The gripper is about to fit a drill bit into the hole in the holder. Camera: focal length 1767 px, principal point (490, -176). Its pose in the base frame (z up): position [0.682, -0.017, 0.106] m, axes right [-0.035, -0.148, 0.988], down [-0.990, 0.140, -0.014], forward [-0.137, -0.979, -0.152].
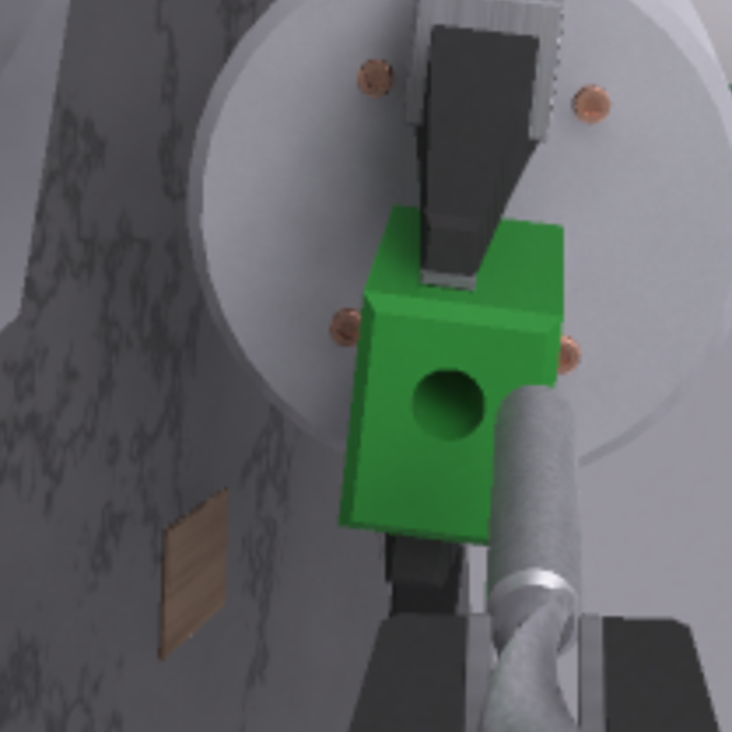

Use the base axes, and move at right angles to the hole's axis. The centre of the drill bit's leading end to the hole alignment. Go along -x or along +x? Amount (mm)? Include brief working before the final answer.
Move right ≈ -7.8 mm, along [-0.14, -0.10, 0.99]
Move farther from the camera ≈ 6.9 mm, along [-0.99, 0.08, -0.13]
x: -7.8 × -0.14 + 6.9 × -0.99 = -5.7 mm
Final answer: -x, 5.7 mm
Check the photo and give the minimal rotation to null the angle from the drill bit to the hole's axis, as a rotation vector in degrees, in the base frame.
[-1, 0, -3]
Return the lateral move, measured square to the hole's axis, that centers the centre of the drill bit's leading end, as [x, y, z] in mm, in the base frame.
[-5.7, 1.3, -8.6]
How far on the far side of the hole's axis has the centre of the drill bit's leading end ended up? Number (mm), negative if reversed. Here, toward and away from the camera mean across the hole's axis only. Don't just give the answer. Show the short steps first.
Leading end at (535, 419), hole at (448, 404)
Gap along the axis ≈ 17.4 mm
Pushed straight in, it lands at (538, 344)
Its miss has a component of 71.3 px closer to the camera
Scale that way ≈ 10.35 px/mm
Offset = 71.3 / 10.35 = 6.9 mm
Final answer: -6.9
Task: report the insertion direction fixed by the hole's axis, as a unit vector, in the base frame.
[-0.07, -0.99, -0.11]
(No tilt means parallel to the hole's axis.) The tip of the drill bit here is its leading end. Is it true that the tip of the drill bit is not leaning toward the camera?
No
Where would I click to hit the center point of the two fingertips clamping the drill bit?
(535, 634)
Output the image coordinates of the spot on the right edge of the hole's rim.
(485, 409)
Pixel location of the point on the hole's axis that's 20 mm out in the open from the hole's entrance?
(432, 500)
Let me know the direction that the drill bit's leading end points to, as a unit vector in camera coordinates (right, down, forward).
[0.03, -0.12, 0.99]
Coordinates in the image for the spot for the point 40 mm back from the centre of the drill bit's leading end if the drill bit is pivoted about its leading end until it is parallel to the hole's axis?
(523, 683)
